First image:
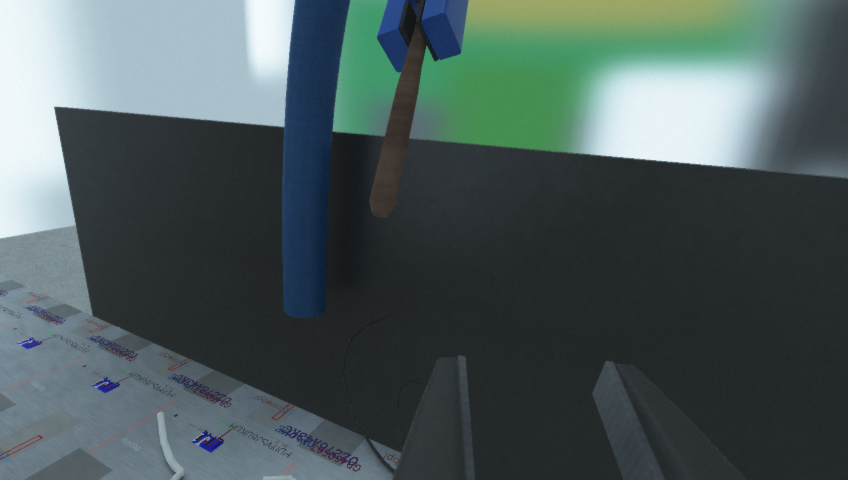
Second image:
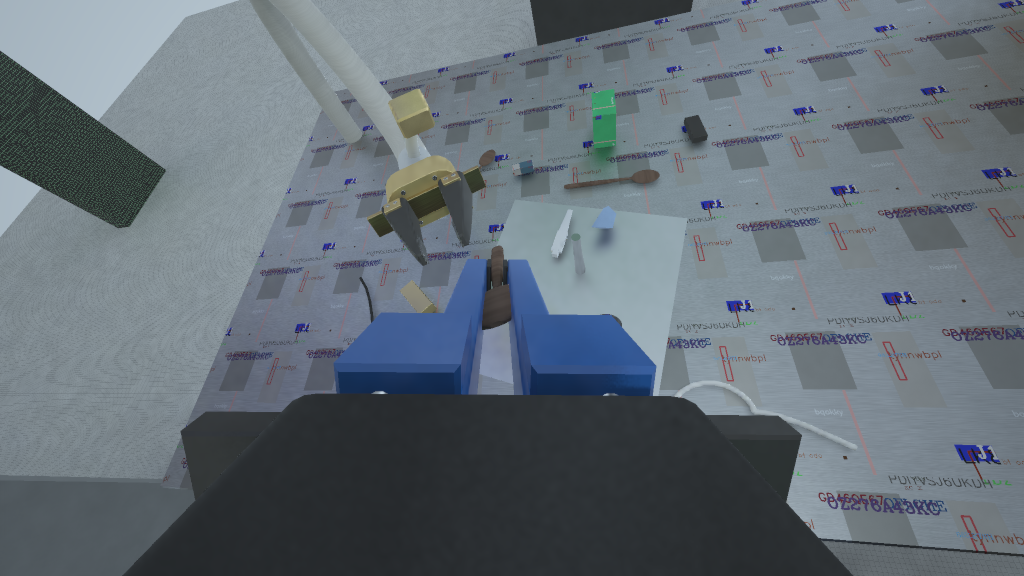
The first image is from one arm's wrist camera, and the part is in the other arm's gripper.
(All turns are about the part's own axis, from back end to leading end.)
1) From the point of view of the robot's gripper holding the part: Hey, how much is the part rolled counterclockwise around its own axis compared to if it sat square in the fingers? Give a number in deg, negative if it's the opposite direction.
22
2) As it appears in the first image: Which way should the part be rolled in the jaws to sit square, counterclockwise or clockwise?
counterclockwise
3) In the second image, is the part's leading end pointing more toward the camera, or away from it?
away
